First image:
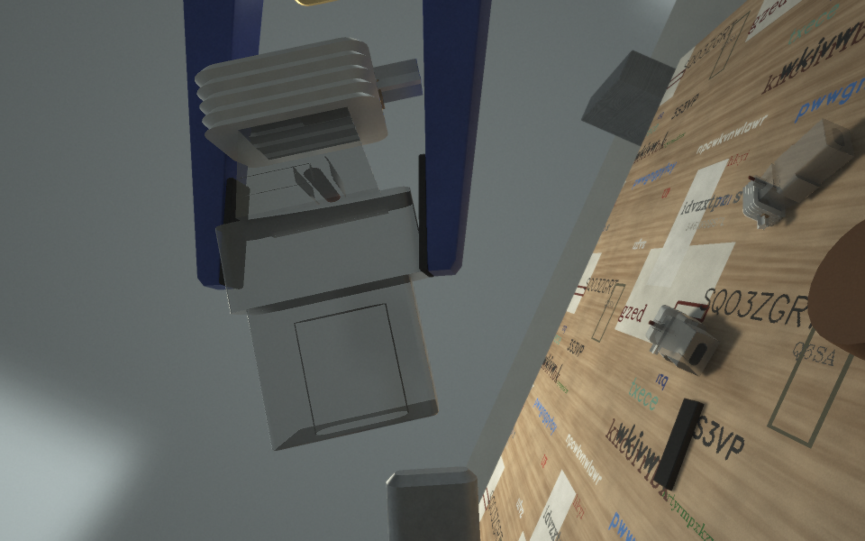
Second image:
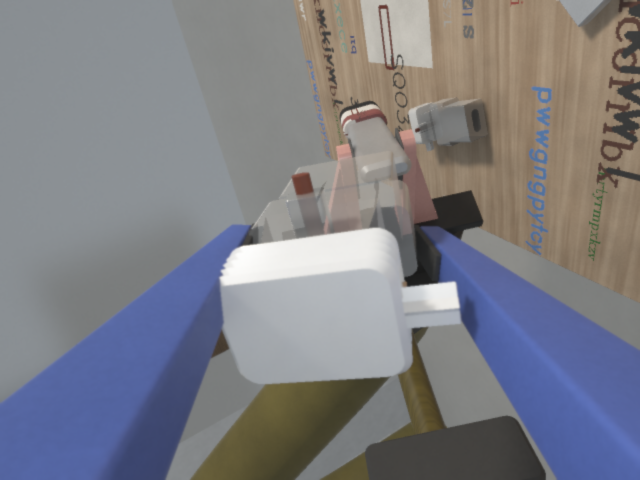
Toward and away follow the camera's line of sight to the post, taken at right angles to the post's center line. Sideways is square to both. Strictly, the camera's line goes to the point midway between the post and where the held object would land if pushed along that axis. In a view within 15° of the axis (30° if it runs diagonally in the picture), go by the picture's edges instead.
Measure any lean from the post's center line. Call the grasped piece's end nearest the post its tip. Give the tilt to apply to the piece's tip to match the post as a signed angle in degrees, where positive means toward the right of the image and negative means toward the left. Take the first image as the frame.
-10°
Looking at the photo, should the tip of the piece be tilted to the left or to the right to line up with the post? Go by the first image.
To the left.
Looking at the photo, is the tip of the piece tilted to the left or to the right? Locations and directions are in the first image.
To the right.
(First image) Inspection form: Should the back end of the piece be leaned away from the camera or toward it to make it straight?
The back end should be leaned 2° toward the camera.
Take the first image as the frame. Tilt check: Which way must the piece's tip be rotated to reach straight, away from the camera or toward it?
The tip must be rotated 2° away from the camera.
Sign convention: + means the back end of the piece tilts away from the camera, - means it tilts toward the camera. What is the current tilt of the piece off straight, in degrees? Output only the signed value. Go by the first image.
+2
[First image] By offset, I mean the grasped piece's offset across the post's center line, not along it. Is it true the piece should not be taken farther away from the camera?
Yes
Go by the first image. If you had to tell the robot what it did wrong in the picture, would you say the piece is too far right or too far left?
I'd say it's too far left.
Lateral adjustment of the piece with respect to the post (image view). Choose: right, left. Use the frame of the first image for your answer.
Right
